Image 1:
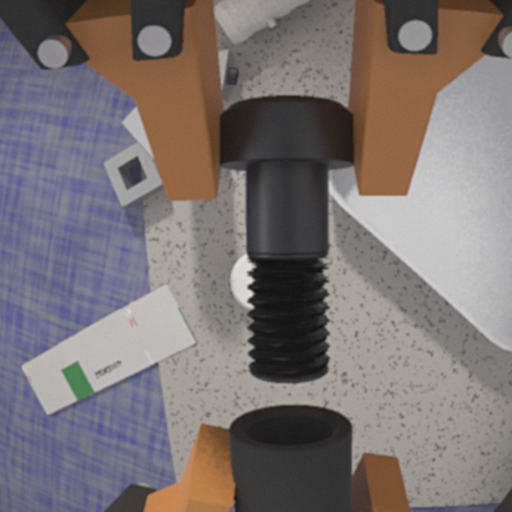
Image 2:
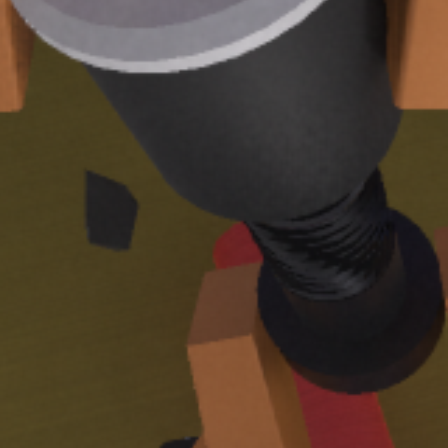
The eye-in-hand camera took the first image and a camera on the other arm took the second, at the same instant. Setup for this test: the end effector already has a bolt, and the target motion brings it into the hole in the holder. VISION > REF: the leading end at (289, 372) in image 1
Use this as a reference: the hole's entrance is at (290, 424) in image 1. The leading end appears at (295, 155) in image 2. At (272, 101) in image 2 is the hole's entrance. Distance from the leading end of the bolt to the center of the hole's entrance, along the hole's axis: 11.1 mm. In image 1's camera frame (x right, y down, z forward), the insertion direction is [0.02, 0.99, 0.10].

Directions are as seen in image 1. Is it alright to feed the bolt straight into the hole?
Yes. It's lined up and straight, so slide it straight in.
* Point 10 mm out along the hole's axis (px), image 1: (289, 377)
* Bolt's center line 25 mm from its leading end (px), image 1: (287, 241)
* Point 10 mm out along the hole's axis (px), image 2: (293, 148)
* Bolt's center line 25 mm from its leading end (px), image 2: (332, 246)
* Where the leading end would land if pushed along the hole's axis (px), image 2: (272, 104)
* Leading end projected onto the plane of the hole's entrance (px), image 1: (290, 425)
